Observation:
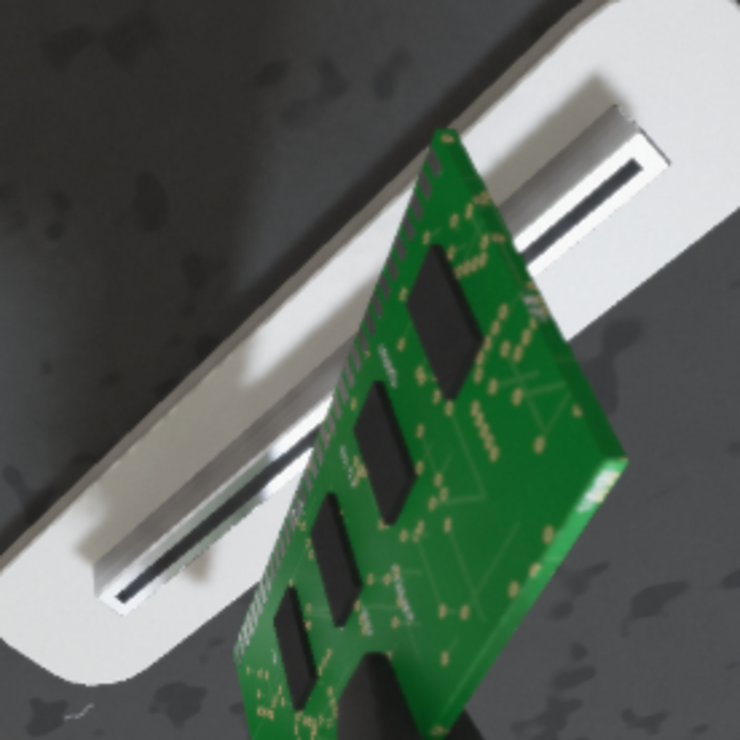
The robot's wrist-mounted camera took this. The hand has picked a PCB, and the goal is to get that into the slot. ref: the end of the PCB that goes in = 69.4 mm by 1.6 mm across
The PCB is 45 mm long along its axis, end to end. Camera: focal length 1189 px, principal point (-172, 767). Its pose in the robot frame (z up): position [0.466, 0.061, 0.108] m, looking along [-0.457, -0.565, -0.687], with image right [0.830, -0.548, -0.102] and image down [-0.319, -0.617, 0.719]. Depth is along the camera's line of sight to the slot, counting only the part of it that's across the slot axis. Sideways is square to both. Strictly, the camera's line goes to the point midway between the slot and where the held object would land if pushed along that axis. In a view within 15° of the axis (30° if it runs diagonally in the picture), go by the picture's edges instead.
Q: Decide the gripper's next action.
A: Tilt the PCB's rear end 8 degrees closer to the camera, pivoting on its leading end. Twist it 35 degrees clockwise, as seen from its rear end. Shift the PCB 3 mm right and 2 mm farther from the camera. Then guide it straight in.

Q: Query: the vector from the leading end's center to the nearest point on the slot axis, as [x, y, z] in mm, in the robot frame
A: [2.5, -2.2, 0.0]

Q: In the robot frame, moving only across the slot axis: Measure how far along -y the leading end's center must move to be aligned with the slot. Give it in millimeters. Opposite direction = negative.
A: 2

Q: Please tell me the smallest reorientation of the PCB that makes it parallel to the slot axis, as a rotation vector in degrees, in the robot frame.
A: [-8, 2, 0]

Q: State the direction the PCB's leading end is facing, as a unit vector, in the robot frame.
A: [0.03, 0.15, -0.99]
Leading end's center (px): (320, 443)
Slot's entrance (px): (337, 416)
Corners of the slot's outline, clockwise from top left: (118, 592), (623, 163), (635, 177), (129, 600)
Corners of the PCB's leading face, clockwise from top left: (430, 142), (448, 142), (247, 642), (235, 642)
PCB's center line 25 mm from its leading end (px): (369, 607)
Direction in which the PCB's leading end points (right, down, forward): [0.05, -0.81, 0.58]
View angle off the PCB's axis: 42 degrees
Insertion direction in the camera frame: [0.10, -0.72, 0.69]
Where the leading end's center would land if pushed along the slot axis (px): (309, 411)
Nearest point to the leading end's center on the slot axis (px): (349, 448)
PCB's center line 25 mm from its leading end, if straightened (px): (367, 579)
